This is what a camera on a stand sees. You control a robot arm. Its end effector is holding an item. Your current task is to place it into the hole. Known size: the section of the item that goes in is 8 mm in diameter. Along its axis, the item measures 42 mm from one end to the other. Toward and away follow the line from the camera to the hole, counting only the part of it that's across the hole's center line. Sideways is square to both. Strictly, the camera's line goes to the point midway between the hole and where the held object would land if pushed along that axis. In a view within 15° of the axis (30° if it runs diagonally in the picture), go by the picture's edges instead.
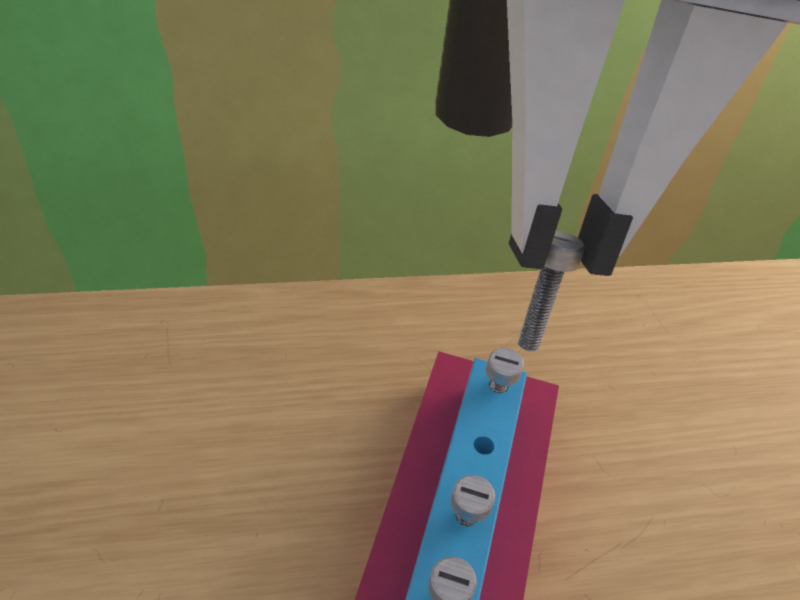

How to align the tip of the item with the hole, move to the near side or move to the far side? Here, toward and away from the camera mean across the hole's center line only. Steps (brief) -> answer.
Tip at (528, 345), hole at (484, 445)
Gap along the axis ≈ 58.9 mm
Pushed straight in, it lands at (497, 434)
Its miss has a component of 15.0 px to the far side
Scale that way ≈ 2.03 px/mm
Offset = 15.0 / 2.03 = 7.4 mm
=> Near side
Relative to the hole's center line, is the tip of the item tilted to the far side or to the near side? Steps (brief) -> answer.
Tip at (528, 345)
30 mm back along its center line: (551, 272)
If it were straight, that would be at (548, 287)
The difference has a component of 18.0 px to the far side
At about 2.06 px/mm, that's 18.0 / 2.06 = 8.7 mm
Its top leans asin(8.7 / 30) = 17° that way, so its tip points to the near side
=> Near side
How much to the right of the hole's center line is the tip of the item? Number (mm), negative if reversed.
3.6
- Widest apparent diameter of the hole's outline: 21 px
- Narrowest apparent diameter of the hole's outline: 18 px
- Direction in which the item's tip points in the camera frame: [-0.17, 0.85, 0.50]
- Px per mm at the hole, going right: 2.5
